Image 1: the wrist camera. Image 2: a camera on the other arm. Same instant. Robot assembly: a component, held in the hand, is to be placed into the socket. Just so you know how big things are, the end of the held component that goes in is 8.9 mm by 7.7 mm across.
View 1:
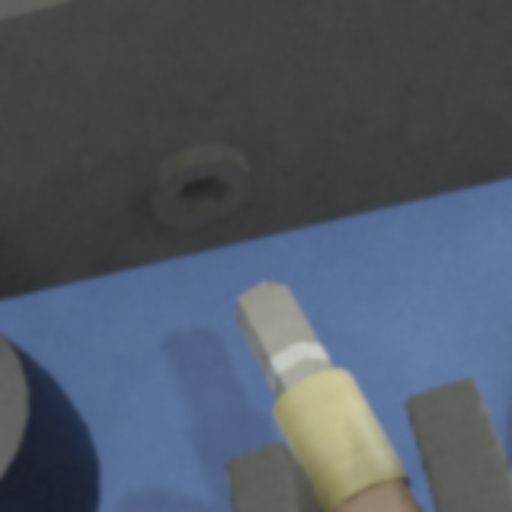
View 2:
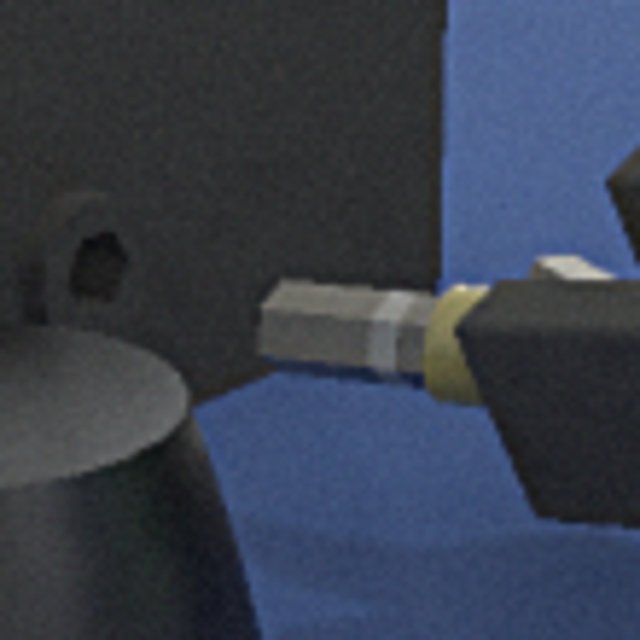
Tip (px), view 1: x=259, y=300
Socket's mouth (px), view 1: x=201, y=195
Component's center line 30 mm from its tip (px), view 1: x=347, y=462
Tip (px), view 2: x=279, y=326
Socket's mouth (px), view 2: x=97, y=272
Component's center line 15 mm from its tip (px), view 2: x=419, y=341
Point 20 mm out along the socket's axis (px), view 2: x=254, y=316
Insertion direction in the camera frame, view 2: [-0.77, -0.25, 0.59]
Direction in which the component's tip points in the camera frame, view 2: [-0.86, -0.12, 0.50]
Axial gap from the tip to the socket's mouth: 19.4 mm
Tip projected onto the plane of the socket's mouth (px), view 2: x=128, y=284
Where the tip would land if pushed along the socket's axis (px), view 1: x=229, y=197

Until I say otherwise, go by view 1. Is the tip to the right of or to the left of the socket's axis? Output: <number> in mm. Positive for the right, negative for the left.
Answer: 4.0

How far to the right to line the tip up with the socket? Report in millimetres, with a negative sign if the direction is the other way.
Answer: -4.0

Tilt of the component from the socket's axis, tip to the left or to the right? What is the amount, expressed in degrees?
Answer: Left, 10 deg

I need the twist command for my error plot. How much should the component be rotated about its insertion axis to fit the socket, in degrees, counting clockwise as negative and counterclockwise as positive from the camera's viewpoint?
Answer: -19°

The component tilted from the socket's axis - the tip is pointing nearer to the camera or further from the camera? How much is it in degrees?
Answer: Further, 3 deg

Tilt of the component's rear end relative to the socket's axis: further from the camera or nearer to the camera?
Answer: Nearer

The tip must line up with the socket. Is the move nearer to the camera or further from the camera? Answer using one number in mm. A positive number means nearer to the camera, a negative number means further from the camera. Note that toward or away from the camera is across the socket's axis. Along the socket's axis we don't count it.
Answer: 3.0

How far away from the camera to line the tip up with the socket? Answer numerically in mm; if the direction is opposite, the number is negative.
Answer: -3.0

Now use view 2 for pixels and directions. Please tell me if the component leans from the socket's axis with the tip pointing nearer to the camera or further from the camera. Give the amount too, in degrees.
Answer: Nearer, 7 deg

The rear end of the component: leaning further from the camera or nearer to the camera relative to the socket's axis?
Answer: Further
